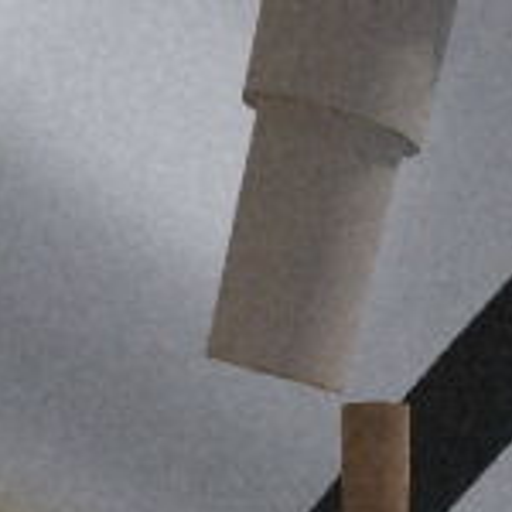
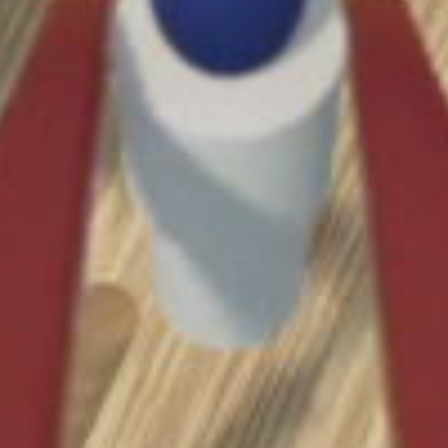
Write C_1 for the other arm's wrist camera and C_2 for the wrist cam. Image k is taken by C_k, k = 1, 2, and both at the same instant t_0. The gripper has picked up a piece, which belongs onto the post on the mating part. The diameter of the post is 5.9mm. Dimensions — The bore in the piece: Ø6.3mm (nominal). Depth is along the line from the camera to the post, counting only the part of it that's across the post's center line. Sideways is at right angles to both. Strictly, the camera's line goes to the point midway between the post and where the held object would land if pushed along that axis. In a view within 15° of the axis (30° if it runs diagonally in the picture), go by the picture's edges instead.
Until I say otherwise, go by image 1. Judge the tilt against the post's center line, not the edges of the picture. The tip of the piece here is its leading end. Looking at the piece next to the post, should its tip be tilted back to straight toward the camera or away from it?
Its tip should be tilted back toward the camera.

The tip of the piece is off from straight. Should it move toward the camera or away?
toward

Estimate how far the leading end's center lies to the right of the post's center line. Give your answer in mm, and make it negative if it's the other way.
-8.9

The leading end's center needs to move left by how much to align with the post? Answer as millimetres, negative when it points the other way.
-8.9

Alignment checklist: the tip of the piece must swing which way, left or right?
right

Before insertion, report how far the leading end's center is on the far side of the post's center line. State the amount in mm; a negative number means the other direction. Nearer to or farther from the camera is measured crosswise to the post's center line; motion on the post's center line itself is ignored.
4.9
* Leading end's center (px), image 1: (275, 375)
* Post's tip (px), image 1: (375, 405)
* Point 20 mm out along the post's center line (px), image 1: (375, 158)
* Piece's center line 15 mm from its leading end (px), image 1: (314, 199)
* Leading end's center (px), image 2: (227, 281)
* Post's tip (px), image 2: (107, 312)
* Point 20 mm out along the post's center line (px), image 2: (160, 183)
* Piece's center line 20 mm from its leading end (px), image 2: (227, 167)
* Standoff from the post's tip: 3.1 mm
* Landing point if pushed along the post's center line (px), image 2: (218, 299)
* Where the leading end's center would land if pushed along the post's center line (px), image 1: (275, 411)
